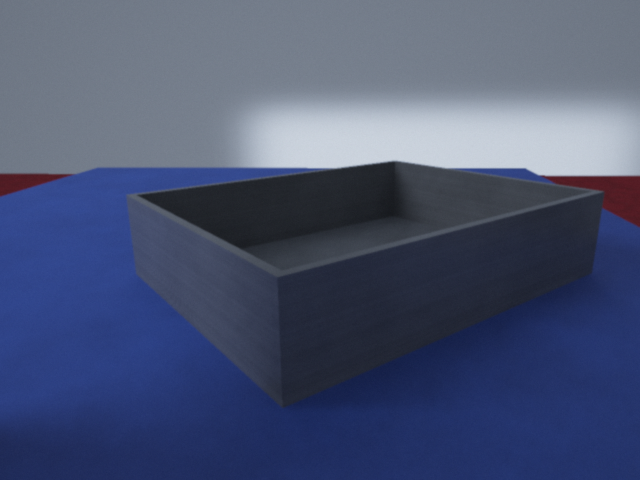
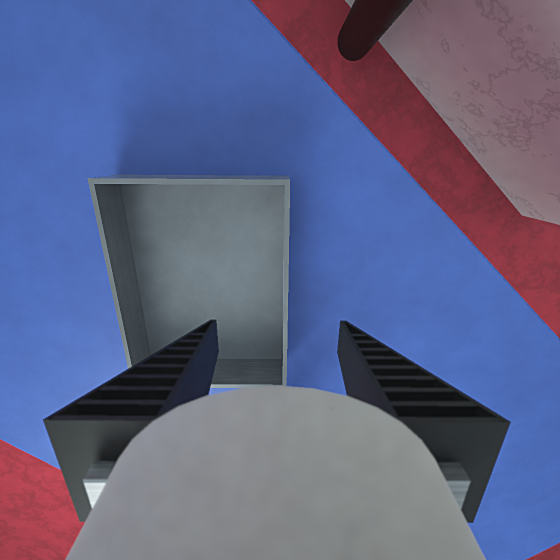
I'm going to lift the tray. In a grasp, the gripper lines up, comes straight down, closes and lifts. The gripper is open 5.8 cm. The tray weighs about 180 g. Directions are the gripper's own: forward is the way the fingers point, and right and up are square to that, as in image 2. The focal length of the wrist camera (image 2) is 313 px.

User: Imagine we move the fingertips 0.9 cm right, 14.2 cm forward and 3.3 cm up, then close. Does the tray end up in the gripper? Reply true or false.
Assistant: true

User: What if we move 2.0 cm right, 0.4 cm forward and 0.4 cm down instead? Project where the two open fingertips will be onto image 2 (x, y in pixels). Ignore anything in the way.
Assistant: (259, 339) and (376, 340)

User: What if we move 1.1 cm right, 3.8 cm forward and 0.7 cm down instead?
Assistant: (248, 310) and (344, 311)

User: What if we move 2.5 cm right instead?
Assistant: (270, 336) and (390, 336)

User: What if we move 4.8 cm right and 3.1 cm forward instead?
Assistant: (311, 307) and (412, 308)

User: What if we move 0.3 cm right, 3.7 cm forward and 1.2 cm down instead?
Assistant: (234, 320) and (330, 321)

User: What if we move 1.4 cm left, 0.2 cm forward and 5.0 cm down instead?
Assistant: (198, 413) and (305, 413)

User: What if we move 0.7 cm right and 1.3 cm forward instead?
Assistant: (236, 322) and (348, 323)

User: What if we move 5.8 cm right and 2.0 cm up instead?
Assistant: (343, 300) and (469, 300)
